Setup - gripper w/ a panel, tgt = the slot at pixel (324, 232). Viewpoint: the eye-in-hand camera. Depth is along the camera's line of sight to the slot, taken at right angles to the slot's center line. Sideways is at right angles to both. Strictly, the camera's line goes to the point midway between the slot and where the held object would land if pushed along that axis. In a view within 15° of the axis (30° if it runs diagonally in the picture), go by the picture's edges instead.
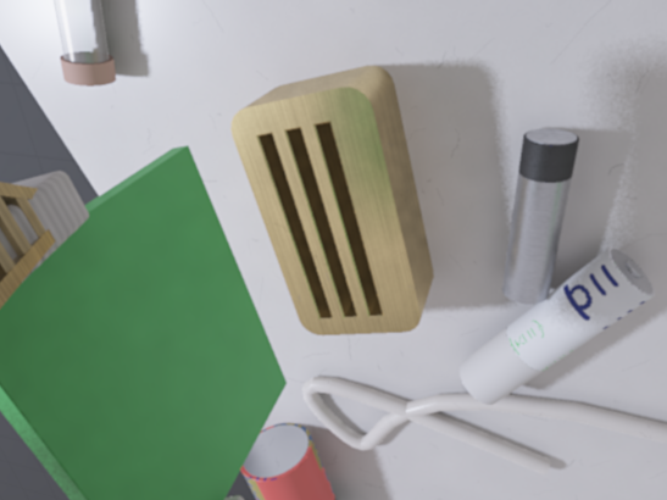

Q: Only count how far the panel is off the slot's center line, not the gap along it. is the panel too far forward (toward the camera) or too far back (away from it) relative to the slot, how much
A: too far forward, 6 mm

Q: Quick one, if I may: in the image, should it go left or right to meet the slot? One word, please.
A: right
